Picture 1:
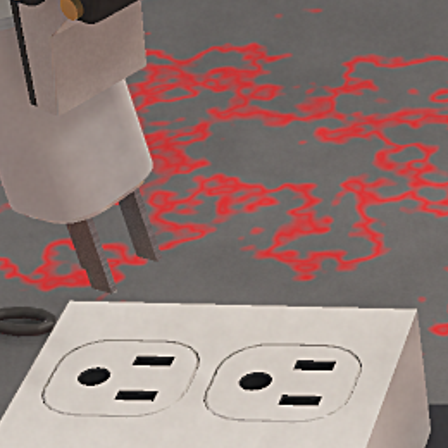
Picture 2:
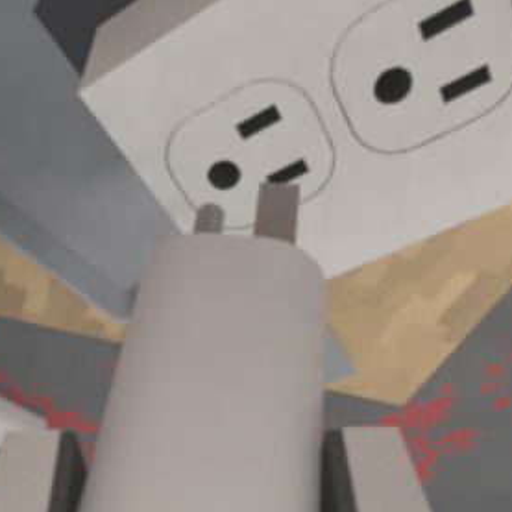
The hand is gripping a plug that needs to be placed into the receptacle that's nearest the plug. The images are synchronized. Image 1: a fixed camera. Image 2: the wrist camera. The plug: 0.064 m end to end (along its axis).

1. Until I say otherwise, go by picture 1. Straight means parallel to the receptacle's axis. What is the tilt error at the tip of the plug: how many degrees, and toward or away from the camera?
3° toward the camera
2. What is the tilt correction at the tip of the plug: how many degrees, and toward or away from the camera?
3° away from the camera
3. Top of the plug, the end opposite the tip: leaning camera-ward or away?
Away
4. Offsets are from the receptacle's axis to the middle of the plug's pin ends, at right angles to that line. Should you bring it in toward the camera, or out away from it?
In toward the camera
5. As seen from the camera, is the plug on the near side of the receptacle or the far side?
far
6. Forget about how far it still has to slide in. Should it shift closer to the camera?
Yes
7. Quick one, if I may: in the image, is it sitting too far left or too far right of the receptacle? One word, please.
right
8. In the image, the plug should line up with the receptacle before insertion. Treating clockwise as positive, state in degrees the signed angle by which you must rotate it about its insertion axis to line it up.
-30°
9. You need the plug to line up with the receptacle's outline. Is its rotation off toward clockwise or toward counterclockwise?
It's off toward clockwise.
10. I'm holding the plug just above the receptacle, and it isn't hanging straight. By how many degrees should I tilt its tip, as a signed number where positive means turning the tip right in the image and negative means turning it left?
-8°
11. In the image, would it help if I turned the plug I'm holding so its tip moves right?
No
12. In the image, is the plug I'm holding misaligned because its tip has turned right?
Yes
